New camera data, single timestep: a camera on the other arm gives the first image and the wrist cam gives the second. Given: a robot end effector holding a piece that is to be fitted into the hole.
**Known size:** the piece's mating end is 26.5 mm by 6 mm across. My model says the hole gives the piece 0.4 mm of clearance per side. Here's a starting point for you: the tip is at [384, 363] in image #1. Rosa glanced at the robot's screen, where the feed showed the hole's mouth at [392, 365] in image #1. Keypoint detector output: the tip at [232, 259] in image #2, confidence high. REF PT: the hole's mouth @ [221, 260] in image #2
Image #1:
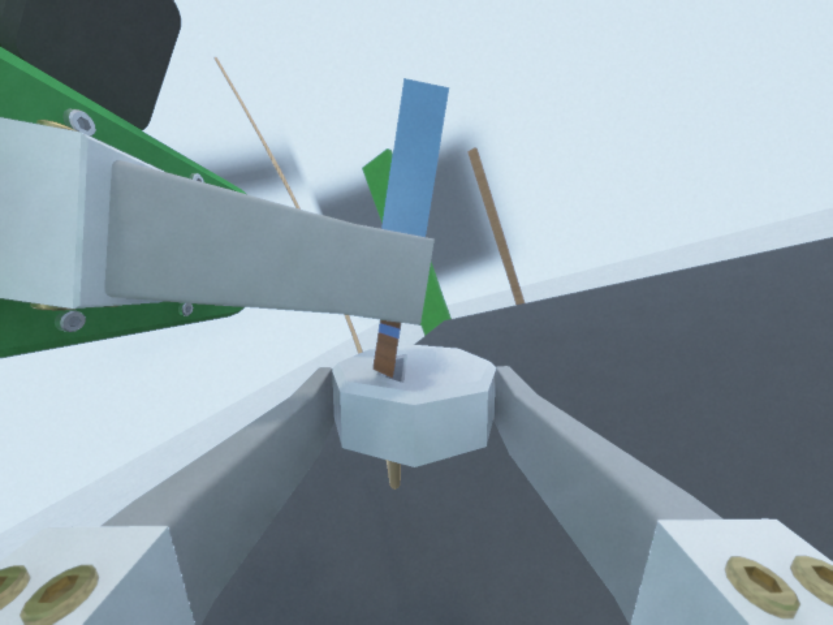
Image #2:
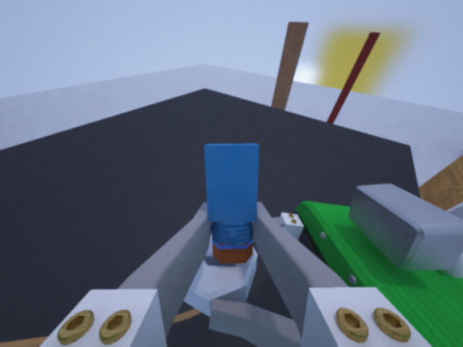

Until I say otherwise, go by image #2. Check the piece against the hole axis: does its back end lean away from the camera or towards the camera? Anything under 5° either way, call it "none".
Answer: Away
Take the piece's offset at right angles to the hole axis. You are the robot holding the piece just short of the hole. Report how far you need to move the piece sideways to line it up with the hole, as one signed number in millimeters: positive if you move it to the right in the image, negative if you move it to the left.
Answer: -7.6 mm
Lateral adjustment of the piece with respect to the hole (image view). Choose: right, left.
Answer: Left
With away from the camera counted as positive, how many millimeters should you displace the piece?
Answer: 2.5 mm
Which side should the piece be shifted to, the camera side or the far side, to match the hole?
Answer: The far side, 2.5 mm.
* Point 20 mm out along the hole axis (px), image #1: [392, 307]
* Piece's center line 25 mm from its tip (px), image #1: [397, 283]
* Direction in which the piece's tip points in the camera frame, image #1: [-0.16, 0.98, 0.09]
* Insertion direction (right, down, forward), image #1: [0.00, 0.99, 0.11]
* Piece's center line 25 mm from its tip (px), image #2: [232, 225]
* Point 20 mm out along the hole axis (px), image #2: [220, 237]
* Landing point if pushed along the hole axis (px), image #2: [232, 263]
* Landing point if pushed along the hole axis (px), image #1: [385, 373]
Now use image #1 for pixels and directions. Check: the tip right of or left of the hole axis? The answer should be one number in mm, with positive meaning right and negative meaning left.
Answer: -2.6
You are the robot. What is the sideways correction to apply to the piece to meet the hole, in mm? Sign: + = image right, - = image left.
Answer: +2.6 mm
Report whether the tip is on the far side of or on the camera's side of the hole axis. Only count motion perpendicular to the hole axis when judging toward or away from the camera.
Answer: Camera's side
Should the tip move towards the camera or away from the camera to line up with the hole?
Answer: Away
